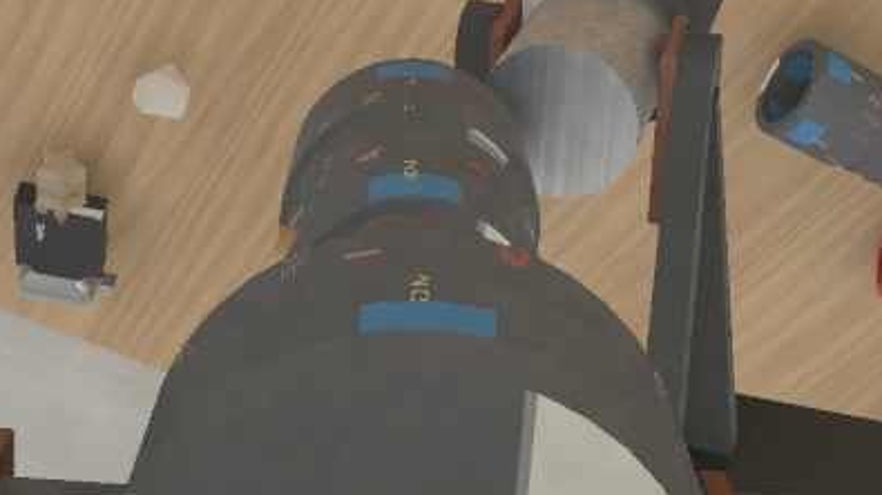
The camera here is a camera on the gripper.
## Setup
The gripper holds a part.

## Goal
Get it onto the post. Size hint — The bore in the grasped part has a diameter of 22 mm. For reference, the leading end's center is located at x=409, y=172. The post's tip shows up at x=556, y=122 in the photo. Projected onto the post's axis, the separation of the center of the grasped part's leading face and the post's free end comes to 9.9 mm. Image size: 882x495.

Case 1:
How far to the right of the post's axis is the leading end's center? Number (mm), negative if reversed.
-16
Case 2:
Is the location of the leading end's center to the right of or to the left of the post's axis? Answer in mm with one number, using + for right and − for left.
-16
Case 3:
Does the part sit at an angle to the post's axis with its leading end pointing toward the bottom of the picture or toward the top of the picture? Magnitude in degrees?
down, 10 deg
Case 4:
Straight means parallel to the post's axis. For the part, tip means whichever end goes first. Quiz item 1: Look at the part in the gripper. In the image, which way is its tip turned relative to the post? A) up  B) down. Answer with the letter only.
B
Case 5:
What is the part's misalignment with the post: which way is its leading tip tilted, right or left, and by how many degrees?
Left, 17 degrees
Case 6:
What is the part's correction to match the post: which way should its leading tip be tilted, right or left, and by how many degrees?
Right, 17 degrees
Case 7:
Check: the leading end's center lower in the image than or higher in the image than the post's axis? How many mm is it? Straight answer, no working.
lower, 5 mm
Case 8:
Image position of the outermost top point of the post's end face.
x=559, y=44
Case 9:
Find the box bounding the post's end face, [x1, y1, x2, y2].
[476, 44, 638, 197]
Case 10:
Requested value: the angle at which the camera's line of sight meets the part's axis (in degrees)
16 deg
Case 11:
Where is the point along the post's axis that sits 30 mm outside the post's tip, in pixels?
x=495, y=228
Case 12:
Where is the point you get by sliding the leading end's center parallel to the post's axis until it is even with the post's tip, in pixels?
x=431, y=141
